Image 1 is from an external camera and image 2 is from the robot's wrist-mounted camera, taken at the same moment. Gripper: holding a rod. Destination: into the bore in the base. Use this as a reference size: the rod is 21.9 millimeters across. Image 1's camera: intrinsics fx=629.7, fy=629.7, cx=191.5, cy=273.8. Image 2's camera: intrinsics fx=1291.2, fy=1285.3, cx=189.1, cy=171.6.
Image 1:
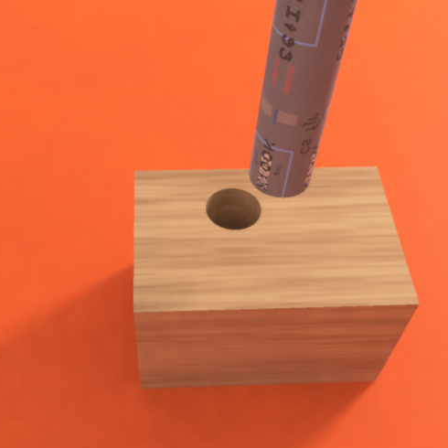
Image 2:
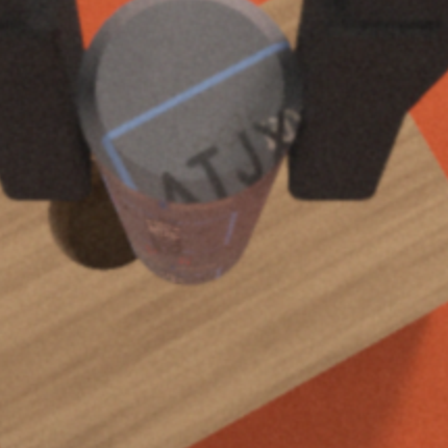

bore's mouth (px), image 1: x=233, y=208
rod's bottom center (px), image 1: x=278, y=180
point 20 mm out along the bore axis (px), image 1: x=237, y=173
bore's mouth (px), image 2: x=104, y=214
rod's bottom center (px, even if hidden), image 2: x=189, y=225
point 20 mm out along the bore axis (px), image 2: x=96, y=204
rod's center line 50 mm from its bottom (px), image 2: x=189, y=182
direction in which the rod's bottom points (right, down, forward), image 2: [0.00, 0.16, 0.99]
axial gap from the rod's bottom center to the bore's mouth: 29 mm
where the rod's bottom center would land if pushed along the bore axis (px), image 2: x=190, y=236
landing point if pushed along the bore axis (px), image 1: x=268, y=231

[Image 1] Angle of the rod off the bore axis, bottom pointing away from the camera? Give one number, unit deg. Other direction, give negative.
-2

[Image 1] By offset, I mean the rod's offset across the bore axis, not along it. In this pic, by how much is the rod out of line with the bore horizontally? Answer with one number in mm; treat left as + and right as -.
-15 mm

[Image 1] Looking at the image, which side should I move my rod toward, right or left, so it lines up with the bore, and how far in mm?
Left, 15 mm

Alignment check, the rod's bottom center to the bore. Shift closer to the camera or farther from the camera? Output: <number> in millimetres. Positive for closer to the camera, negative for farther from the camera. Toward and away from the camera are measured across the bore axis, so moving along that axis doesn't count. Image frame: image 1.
-9

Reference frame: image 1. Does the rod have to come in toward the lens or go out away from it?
out
